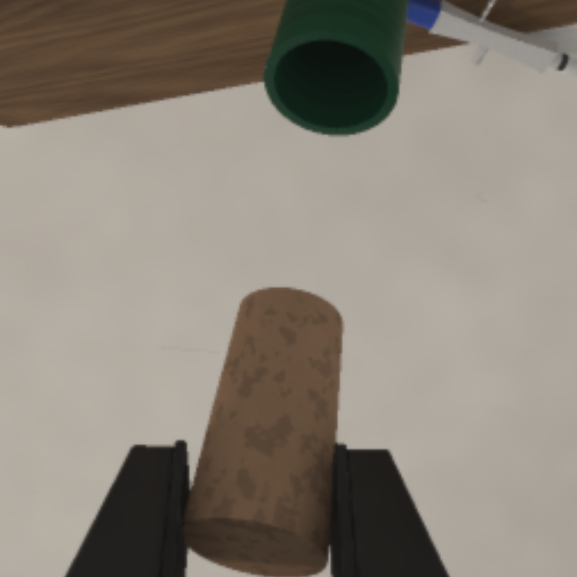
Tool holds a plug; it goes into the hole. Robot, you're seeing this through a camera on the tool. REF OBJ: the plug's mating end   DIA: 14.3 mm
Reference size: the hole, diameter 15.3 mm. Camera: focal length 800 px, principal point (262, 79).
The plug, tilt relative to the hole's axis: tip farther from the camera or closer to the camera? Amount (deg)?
1.3° closer
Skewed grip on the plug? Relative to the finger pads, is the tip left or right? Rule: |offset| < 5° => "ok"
right
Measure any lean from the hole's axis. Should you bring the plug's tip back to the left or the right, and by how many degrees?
The right, 1.8°
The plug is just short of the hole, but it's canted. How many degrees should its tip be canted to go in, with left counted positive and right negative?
-1.8°
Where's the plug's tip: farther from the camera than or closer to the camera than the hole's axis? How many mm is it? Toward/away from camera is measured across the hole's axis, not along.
18.2 mm farther
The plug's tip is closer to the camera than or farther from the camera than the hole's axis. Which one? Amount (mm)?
18.2 mm farther
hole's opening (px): (330, 86)
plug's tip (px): (290, 318)
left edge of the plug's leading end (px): (239, 307)
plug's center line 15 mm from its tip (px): (271, 435)
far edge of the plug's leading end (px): (285, 345)
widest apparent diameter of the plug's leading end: 105 px
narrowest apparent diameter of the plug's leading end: 57 px
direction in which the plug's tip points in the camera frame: [0.17, -0.65, 0.74]
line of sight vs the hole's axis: 40.7°
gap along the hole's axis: 24.1 mm
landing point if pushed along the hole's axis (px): (318, 178)
